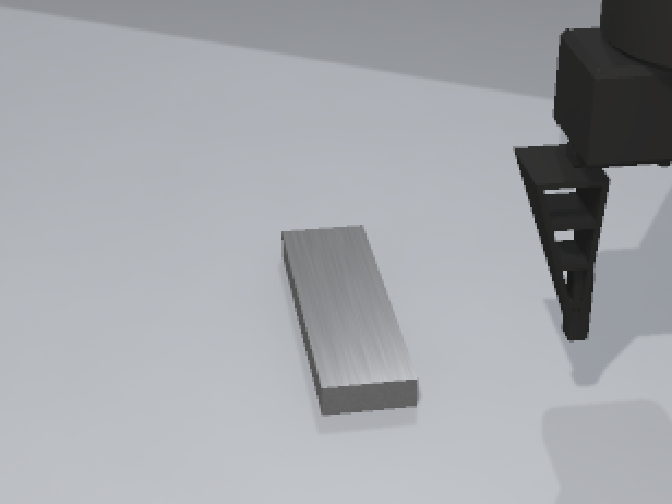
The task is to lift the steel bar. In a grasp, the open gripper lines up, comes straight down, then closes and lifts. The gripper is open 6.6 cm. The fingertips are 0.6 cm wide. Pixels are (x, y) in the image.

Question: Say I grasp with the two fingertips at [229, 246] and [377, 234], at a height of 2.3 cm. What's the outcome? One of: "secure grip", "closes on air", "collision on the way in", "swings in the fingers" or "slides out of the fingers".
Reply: closes on air
